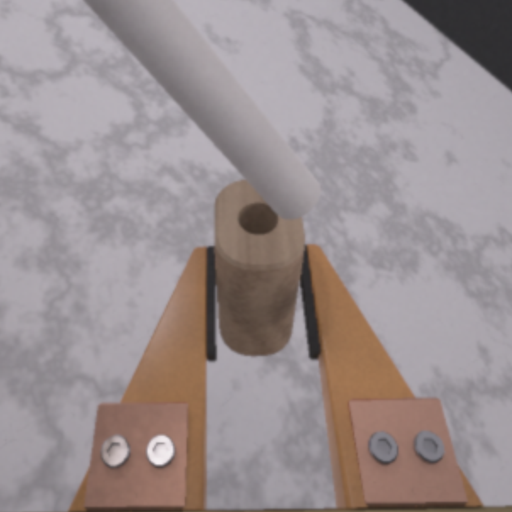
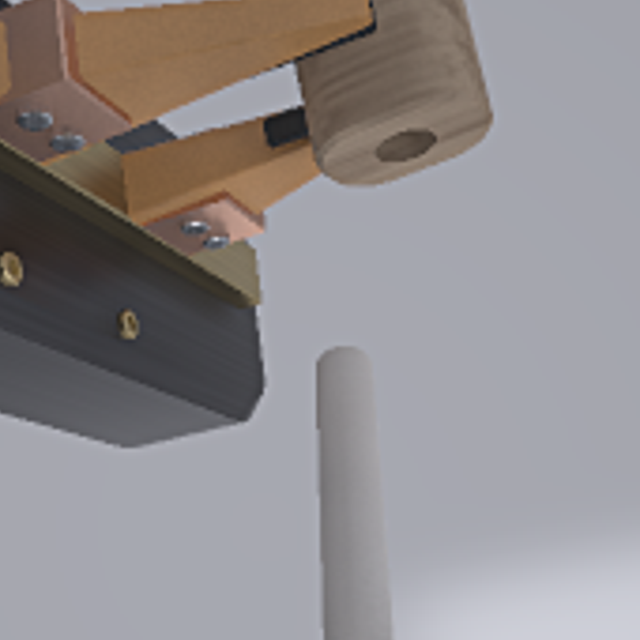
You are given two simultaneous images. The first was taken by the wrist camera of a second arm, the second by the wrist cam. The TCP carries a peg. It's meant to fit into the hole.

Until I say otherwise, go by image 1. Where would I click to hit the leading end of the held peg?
(297, 198)
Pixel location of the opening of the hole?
(258, 218)
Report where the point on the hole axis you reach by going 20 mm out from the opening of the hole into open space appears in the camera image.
(260, 154)
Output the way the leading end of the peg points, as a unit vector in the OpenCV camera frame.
[0.57, 0.64, 0.52]
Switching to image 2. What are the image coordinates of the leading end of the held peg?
(344, 368)
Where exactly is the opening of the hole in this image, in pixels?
(405, 146)
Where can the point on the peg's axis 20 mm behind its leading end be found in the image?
(349, 463)
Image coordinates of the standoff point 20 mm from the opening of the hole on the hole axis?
(435, 276)
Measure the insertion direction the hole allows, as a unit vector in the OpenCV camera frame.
[-0.19, -0.97, 0.18]
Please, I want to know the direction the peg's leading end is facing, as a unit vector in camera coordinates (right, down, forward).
[0.01, -0.74, 0.67]
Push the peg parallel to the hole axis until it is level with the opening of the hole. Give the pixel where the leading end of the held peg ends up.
(308, 200)
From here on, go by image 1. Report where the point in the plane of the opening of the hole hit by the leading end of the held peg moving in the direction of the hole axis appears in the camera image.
(287, 287)
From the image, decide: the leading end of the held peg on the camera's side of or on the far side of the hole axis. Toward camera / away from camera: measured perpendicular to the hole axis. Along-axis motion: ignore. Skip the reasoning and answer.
Camera's side
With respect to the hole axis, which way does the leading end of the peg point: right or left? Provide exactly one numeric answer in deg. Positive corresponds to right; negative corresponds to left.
34
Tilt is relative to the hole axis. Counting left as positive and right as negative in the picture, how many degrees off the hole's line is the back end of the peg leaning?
34°
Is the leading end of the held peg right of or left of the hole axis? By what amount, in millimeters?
7.1 mm right
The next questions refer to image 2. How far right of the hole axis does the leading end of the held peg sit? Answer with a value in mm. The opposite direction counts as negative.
-15.6
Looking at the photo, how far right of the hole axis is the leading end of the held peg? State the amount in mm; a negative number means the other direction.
-15.6
